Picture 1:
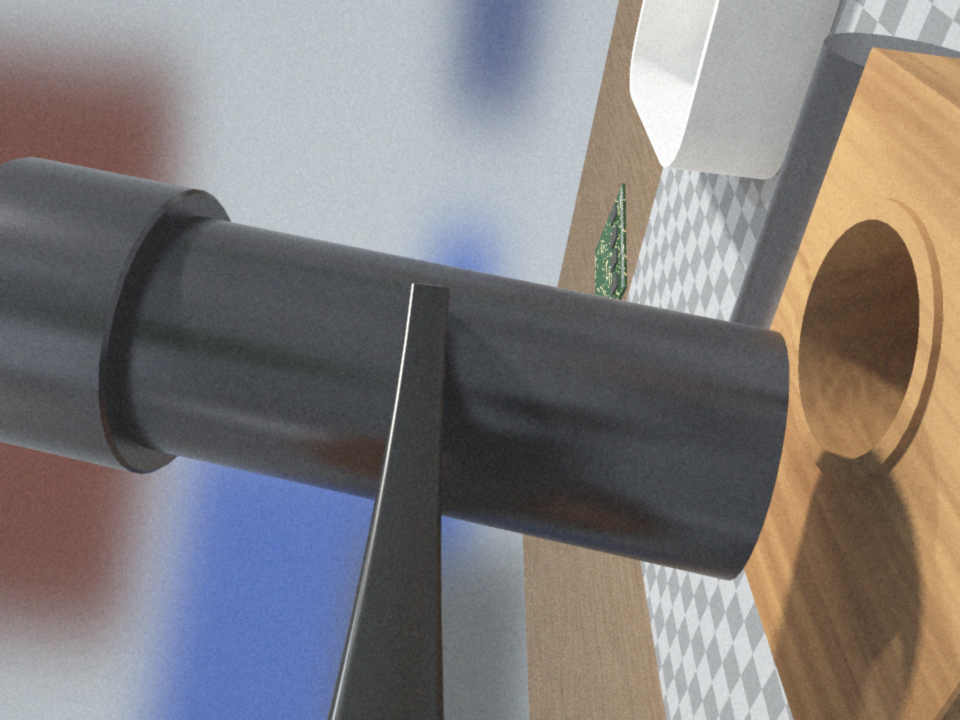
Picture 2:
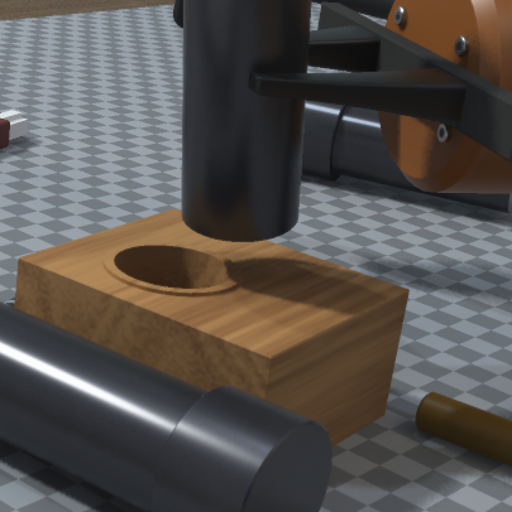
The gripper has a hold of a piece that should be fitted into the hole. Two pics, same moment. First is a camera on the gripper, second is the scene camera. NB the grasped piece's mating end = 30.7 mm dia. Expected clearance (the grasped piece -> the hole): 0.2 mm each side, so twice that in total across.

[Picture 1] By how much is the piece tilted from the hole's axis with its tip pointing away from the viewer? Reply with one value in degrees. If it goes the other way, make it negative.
-9
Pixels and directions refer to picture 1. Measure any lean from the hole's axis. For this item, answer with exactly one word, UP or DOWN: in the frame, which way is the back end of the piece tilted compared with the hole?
UP
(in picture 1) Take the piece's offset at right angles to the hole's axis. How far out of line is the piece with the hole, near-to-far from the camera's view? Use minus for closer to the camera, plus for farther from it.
-6.1 mm
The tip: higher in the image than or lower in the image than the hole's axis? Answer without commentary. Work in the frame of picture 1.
Lower
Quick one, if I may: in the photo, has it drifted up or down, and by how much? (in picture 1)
Down, 15.6 mm
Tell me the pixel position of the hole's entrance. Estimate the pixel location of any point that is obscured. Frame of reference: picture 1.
[850, 339]
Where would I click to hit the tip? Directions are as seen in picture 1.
[748, 454]
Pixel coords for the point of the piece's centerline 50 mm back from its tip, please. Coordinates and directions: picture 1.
[353, 370]
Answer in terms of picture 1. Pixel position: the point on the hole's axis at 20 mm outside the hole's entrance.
[700, 323]
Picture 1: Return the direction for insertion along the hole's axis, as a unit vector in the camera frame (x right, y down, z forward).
[0.99, 0.10, 0.07]
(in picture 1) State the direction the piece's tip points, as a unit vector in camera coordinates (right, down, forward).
[0.97, 0.20, -0.09]
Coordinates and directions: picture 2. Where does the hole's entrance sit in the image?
[172, 266]
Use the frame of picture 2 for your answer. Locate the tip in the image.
[239, 214]
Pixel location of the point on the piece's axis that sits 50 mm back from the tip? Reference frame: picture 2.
[246, 31]
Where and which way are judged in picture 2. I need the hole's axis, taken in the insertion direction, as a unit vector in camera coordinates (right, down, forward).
[-0.11, 0.91, 0.40]
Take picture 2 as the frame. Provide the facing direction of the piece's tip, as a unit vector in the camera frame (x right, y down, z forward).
[0.01, 0.84, 0.54]
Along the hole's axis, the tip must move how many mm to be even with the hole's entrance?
14.4 mm
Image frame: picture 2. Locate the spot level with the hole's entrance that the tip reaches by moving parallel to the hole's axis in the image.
[232, 265]
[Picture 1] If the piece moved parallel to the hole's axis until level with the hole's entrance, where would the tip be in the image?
[862, 465]
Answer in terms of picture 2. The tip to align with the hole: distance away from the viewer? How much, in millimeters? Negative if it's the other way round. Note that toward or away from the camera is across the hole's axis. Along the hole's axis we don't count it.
-6.5
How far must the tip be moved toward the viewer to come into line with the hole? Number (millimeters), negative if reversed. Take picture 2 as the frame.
6.5
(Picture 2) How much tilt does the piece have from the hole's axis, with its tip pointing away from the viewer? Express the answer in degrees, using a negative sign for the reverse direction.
9
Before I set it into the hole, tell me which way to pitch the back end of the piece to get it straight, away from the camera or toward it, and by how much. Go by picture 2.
Away from the camera by 9°
